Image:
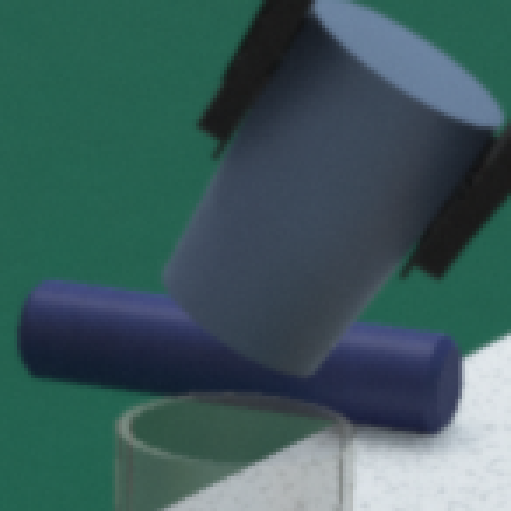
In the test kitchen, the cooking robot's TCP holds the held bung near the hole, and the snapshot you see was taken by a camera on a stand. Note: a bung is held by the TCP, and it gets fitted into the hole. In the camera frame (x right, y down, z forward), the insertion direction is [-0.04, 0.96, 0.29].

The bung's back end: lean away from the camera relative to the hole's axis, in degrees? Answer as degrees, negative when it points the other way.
-3
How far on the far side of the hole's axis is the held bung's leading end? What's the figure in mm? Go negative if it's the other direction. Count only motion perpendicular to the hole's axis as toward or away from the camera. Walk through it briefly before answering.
Tip at (239, 321), hole at (236, 428)
Gap along the axis ≈ 7.3 mm
Pushed straight in, it lands at (237, 377)
Its miss has a component of 51.4 px away from the camera
Scale that way ≈ 2.47 px/mm
Offset = 51.4 / 2.47 = 20.8 mm
Final answer: 20.8
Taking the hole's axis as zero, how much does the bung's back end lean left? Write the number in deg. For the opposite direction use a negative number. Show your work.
Tip at (239, 321)
30 mm back along its center line: (368, 124)
If it were straight, that would be at (246, 85)
The difference has a component of 122.6 px right
At about 8.2 px/mm, that's 122.6 / 8.2 = 15.0 mm
Its back end leans asin(15.0 / 30) = 30° that way, so its tip points left
Final answer: -30
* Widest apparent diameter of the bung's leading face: 181 px
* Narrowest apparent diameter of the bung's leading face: 53 px
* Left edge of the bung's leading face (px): (162, 276)
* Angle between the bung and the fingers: 32°
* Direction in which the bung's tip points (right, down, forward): [-0.53, 0.80, 0.28]
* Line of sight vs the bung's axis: 73°
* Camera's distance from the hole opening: 68.4 cm
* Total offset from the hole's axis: 20.8 mm
